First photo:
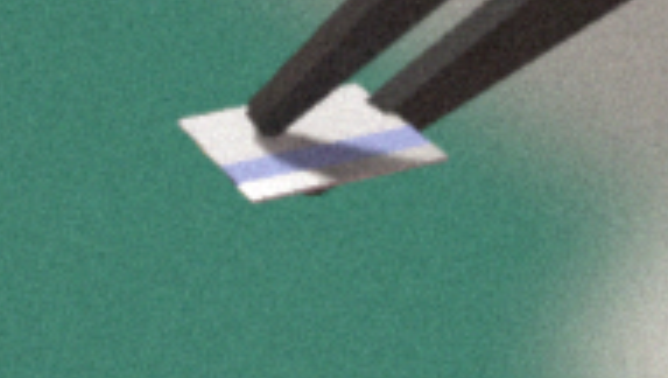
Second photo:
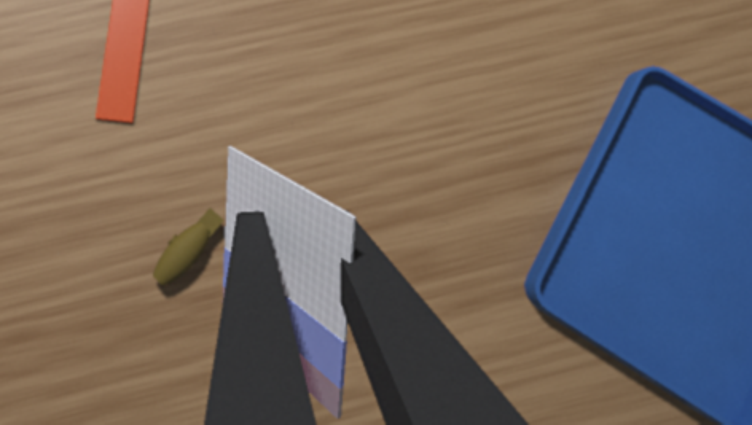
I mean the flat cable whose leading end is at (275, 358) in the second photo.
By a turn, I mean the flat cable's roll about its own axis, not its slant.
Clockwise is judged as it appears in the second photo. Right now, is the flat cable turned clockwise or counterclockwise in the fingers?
Counterclockwise

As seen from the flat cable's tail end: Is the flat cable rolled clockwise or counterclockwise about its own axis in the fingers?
Counterclockwise

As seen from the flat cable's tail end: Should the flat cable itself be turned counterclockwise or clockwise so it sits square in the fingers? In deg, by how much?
Clockwise, 30°

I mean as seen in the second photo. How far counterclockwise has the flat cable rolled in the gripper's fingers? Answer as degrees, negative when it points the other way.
30
